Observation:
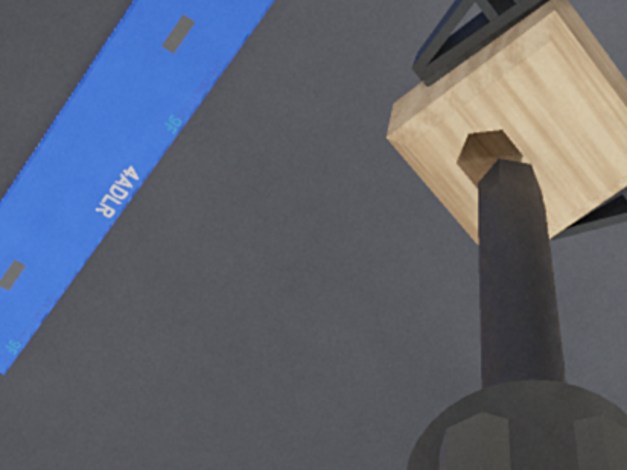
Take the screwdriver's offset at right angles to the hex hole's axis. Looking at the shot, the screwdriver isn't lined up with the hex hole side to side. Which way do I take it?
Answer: Left

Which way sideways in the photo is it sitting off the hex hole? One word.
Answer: right

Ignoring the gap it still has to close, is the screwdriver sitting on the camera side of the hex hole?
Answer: No

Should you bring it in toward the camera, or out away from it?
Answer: In toward the camera

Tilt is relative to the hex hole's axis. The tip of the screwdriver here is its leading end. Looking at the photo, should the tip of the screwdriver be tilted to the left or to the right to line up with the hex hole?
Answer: To the right.

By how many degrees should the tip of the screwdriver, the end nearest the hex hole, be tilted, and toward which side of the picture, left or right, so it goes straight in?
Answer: 2.3° to the right

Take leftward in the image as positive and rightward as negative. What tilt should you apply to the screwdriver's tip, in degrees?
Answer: -2.3°

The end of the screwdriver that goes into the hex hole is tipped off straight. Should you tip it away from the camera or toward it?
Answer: toward

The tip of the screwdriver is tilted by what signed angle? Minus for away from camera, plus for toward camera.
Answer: -2.2°

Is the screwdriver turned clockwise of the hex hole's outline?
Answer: Yes.

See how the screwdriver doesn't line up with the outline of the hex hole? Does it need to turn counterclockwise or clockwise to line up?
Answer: counterclockwise
